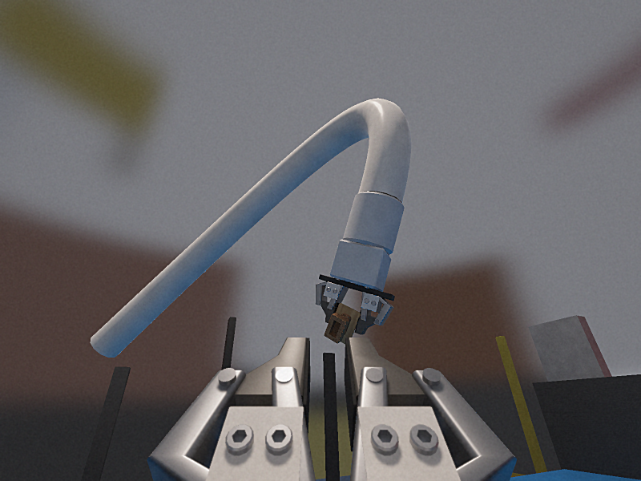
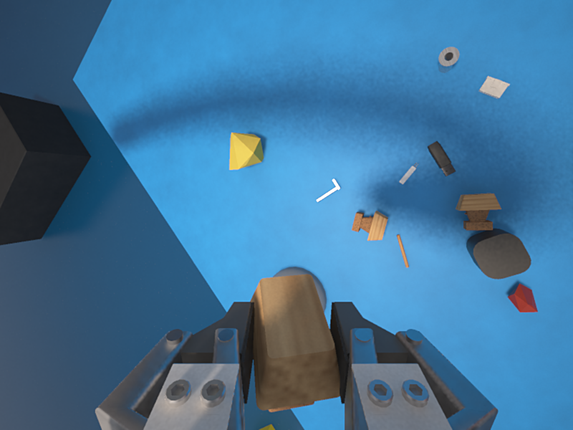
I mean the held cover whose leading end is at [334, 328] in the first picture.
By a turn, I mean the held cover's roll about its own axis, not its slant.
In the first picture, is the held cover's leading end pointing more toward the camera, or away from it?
toward

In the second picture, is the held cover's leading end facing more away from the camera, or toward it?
away

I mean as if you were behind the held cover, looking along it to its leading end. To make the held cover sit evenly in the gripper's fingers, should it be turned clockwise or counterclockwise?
clockwise

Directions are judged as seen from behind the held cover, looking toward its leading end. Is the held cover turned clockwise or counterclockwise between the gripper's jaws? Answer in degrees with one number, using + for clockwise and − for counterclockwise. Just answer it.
-10

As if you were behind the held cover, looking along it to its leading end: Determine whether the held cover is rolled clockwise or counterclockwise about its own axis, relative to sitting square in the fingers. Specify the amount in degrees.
counterclockwise, 10°
